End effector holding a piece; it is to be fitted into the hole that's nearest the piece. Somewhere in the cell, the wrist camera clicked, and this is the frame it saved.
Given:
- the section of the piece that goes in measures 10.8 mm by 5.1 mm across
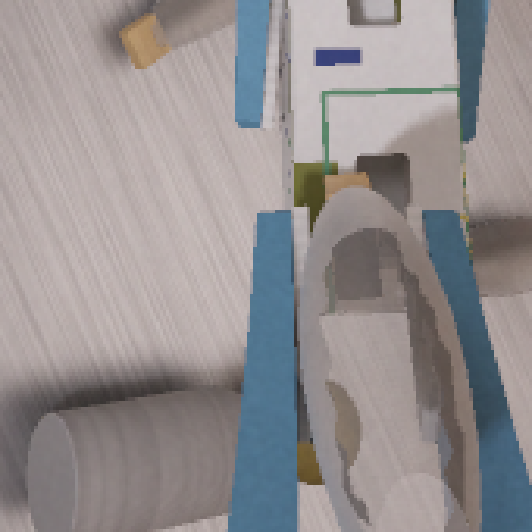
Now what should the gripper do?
Tilt the piece's back end 5 deg toward the top of the picture, pivoting on its tip. Twist it 3 deg clockwise, as seen from its back end. Move the piece 0.004 m to the right and 0.001 m toward the top of the picture. Then slide it straight in.
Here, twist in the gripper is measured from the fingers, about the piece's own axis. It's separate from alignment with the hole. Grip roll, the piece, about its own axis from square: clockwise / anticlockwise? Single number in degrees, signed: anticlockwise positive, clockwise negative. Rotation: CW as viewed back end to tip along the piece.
4
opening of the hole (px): (384, 210)
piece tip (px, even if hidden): (349, 222)
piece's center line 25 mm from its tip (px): (364, 291)
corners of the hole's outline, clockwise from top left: (354, 155), (409, 153), (415, 267), (359, 269)
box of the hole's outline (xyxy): [354, 153, 415, 269]
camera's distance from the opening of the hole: 16.2 cm
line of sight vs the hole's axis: 11 deg
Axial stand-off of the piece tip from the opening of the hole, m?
Hard to tell when looking along the axis: probably 0.000 to 0.010 m. A look from the side would settle it.
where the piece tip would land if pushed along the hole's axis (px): (348, 219)
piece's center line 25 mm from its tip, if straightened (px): (372, 267)
